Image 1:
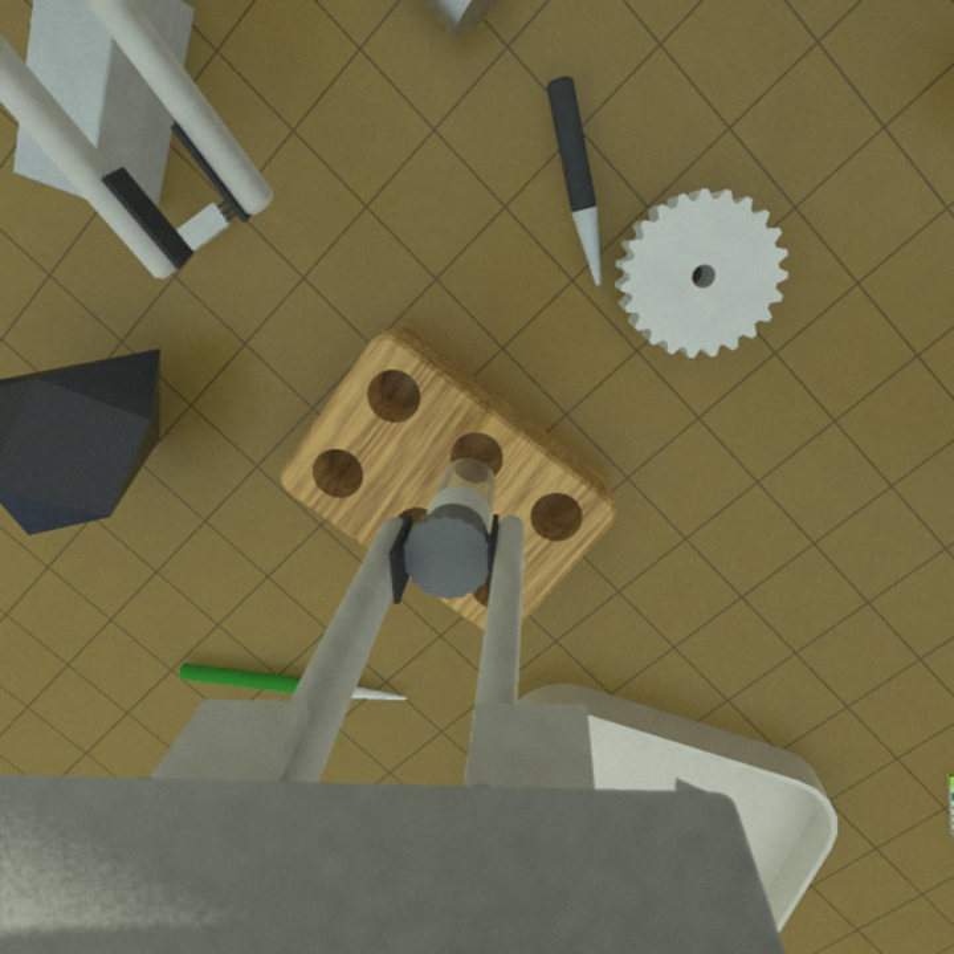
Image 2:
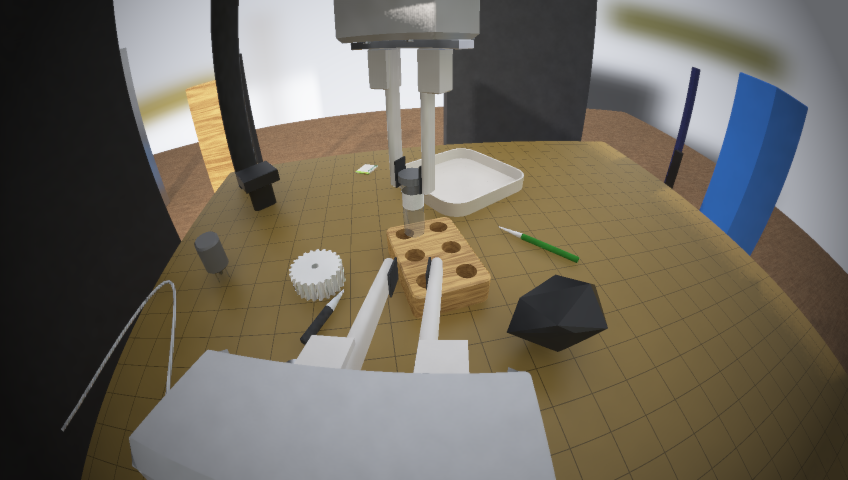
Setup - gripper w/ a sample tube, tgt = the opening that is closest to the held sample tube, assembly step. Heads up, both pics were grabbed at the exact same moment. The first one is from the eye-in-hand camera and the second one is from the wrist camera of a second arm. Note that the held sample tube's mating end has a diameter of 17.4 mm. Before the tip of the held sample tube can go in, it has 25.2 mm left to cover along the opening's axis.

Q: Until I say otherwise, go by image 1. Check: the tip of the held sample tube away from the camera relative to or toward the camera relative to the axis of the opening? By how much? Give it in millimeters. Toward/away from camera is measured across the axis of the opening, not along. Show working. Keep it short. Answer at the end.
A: Image 1: tip at (469,483), opening at (476,457)
Image 2: tip at (414,232), opening at (415,255)
Let g be the gap along the axis, d the offset away from image 1's camera, and s the offset to the right in image 1
s ≈ 0.0 mm
In image 1 it looks 8.4 mm out along the axis: 0.3 g + 0.95 d = 8.4
In image 2 it looks 19.8 mm out along the axis: 0.78 g + 0.37 d + 0.51 s = 19.8
Solving: g = 24.9 mm, d = 1.0 mm
So: away, 1.0 mm
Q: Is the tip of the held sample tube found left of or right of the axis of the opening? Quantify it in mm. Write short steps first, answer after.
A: Tip at (469,483), opening at (476,457)
Gap along the axis ≈ 25.2 mm
Pushed straight in, it lands at (475,460)
Its miss has a component of 0.1 px left
Scale that way ≈ 2.89 px/mm
Offset = 0.1 / 2.89 = 0.0 mm
So: 0.0 mm
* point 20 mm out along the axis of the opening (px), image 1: (471,476)
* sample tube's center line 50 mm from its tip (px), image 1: (450,549)
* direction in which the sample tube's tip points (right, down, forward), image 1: [0.08, -0.32, 0.94]
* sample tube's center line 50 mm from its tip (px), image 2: (412,179)
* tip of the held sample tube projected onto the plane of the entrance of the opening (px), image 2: (415,254)
